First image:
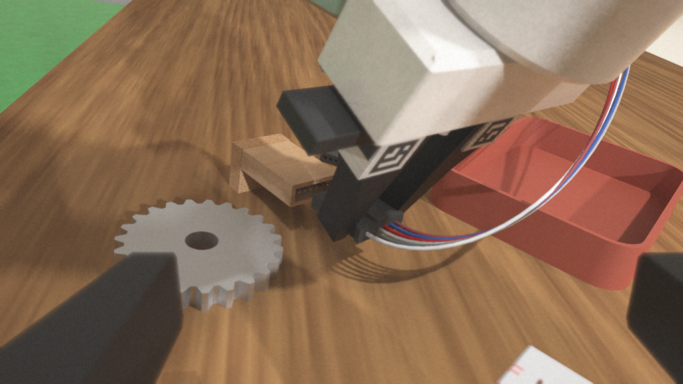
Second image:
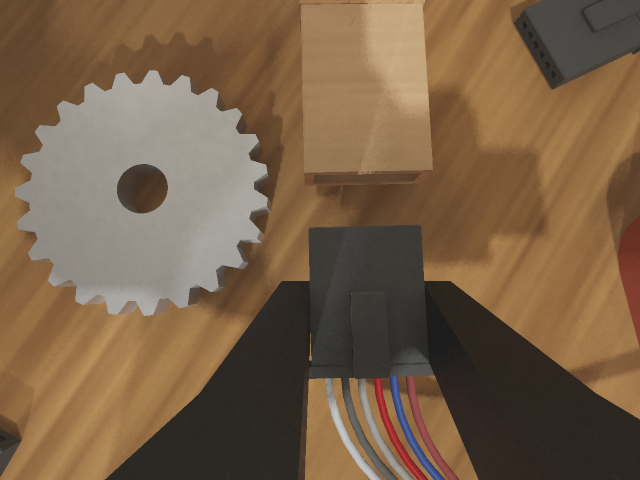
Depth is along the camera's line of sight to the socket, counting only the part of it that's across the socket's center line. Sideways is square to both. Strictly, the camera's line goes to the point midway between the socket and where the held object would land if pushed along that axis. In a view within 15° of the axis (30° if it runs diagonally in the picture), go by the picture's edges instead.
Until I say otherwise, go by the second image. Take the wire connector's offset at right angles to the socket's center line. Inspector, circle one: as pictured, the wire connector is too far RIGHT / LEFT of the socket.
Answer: Left

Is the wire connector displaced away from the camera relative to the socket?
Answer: No
